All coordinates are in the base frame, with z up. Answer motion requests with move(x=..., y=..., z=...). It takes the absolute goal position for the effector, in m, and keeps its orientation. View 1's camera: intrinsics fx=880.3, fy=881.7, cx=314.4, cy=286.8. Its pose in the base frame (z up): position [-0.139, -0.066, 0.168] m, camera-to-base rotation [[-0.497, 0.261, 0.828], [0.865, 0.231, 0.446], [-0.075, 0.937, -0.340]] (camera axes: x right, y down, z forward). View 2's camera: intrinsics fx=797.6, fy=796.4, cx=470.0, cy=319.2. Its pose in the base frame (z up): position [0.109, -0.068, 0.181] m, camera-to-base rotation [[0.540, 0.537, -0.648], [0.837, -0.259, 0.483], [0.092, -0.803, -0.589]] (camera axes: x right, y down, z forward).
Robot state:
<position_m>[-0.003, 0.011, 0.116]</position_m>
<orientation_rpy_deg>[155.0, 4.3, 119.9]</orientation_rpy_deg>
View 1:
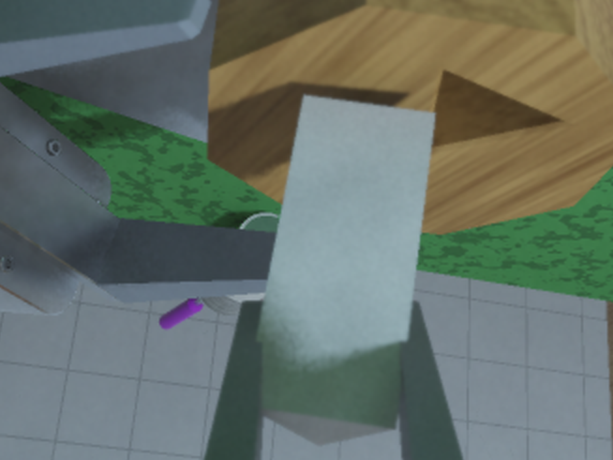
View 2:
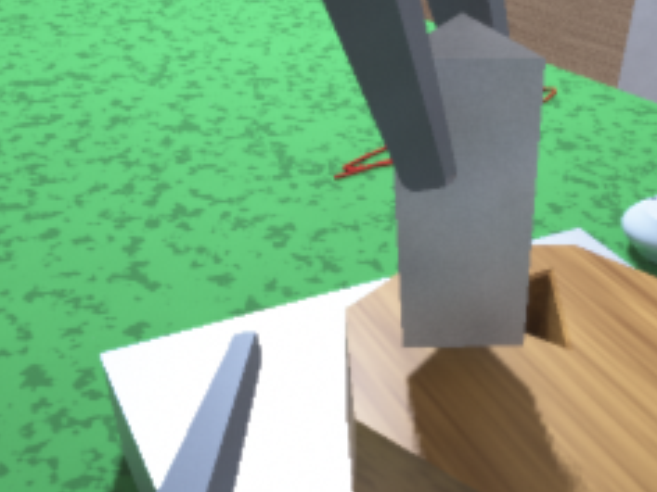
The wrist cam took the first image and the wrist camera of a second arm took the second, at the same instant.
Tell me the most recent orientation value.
[155.0, 4.3, 119.9]
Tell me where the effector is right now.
[-0.003, 0.011, 0.116]
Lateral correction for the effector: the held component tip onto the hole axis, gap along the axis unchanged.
move(x=-0.010, y=0.033, z=0.116)
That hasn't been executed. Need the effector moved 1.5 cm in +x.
move(x=0.012, y=0.011, z=0.116)
